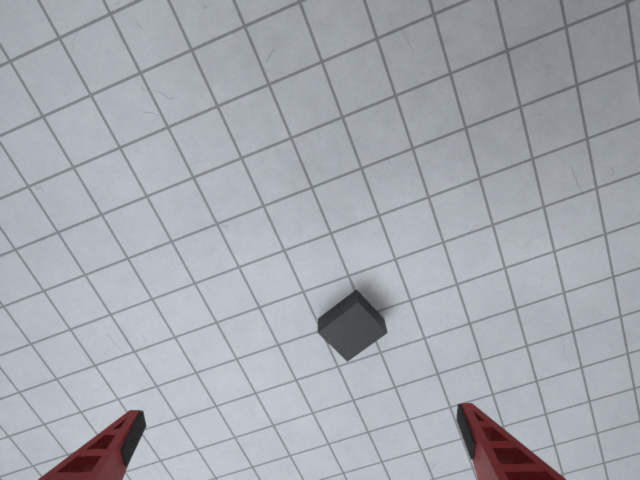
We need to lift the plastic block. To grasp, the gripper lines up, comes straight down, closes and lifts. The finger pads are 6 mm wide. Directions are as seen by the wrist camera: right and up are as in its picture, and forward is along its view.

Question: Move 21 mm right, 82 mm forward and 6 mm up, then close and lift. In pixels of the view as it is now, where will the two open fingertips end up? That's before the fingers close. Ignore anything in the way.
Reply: (250, 344) and (452, 339)

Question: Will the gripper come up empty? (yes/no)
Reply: yes

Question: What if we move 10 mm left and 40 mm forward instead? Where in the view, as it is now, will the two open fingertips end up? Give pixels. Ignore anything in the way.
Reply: (157, 380) and (403, 374)

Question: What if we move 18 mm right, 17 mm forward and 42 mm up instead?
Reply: (213, 280) and (493, 273)
